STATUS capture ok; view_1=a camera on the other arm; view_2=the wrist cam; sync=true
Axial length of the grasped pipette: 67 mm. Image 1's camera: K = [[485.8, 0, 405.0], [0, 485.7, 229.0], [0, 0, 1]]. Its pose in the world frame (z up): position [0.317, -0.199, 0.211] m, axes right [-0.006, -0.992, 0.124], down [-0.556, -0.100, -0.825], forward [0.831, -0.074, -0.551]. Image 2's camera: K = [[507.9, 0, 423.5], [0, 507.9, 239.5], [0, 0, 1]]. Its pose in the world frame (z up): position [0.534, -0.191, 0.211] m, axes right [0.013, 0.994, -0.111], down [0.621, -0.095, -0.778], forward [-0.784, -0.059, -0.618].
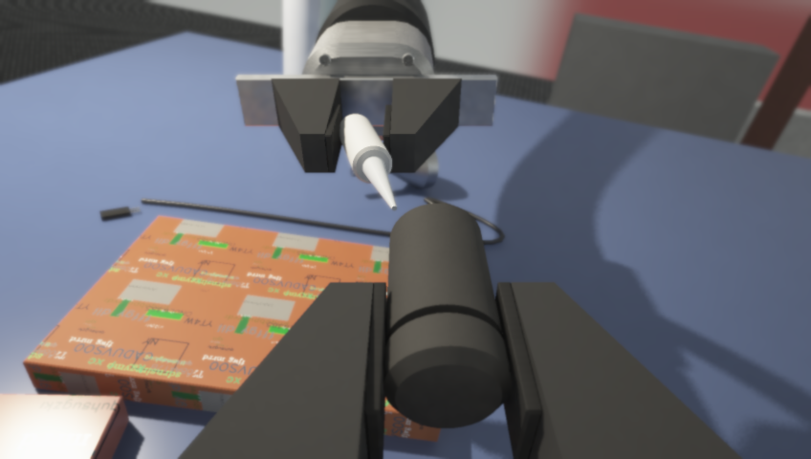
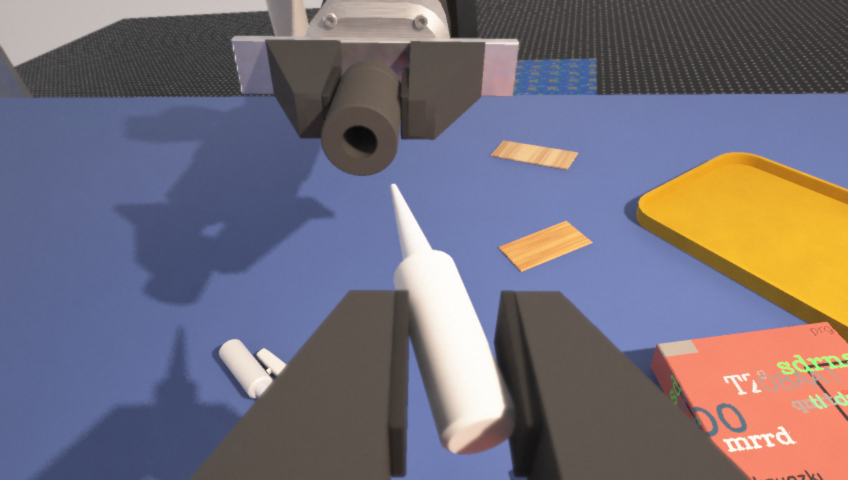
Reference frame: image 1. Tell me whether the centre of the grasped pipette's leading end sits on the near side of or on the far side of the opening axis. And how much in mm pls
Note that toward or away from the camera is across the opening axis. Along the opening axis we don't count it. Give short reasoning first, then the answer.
Image 1: leading end at [394, 208], opening at [435, 240]
Image 2: leading end at [393, 186], opening at [359, 142]
Let g be the gap along the axis, d the offset away from image 1's camera, and s the offset to the right in image 1
s ≈ -9.9 mm
In image 1 it looks 9.3 mm out along the axis: 0.62 g - 0.79 d - 0.06 s = 9.3
In image 2 it looks 8.4 mm out along the axis: 0.43 g + 0.88 d + 0.21 s = 8.4
Solving: g = 18.0 mm, d = 3.1 mm
Answer: 3.1 mm to the far side

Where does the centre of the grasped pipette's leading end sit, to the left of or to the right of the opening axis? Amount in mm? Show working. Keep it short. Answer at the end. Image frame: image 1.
Leading end at [394, 208], opening at [435, 240]
Gap along the axis ≈ 18.1 mm
Pushed straight in, it lands at [393, 251]
Its miss has a component of 42.7 px left
Scale that way ≈ 4.3 px/mm
Offset = 42.7 / 4.3 = 9.9 mm
Answer: 9.9 mm left

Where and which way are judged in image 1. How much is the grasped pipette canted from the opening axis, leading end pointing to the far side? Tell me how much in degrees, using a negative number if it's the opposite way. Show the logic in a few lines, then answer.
Leading end at [394, 208]
50 mm back along its center line: [362, 145]
If it were straight, that would be at [397, 127]
The difference has a component of 14.1 px to the far side
At about 2.63 px/mm, that's 14.1 / 2.63 = 5.4 mm
Its rear end leans asin(5.4 / 50) = 6° that way, so its leading end points to the near side
Answer: -6

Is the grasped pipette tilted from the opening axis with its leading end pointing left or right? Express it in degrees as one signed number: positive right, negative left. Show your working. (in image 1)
Leading end at [394, 208]
50 mm back along its center line: [362, 145]
If it were straight, that would be at [397, 127]
The difference has a component of 35.4 px left
At about 2.86 px/mm, that's 35.4 / 2.86 = 12.4 mm
Its rear end leans asin(12.4 / 50) = 14° that way, so its leading end points right
Answer: 14
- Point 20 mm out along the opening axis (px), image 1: [431, 193]
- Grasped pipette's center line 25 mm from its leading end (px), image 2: [417, 254]
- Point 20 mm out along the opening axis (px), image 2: [351, 177]
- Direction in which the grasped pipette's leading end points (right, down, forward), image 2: [-0.25, -0.66, 0.71]
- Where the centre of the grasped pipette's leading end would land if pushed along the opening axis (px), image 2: [395, 153]

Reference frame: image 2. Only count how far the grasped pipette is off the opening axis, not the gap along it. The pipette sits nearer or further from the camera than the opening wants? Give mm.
Further, 1.5 mm.

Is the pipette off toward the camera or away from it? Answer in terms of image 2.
away
